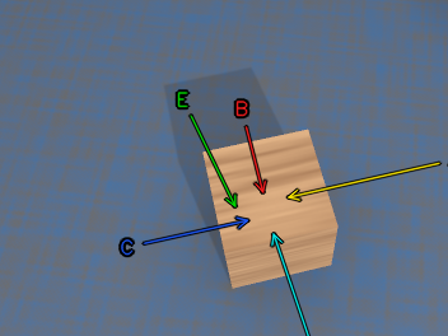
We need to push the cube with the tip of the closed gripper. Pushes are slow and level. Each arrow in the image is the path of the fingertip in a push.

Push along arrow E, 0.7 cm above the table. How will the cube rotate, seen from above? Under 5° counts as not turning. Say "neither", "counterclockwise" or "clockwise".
counterclockwise
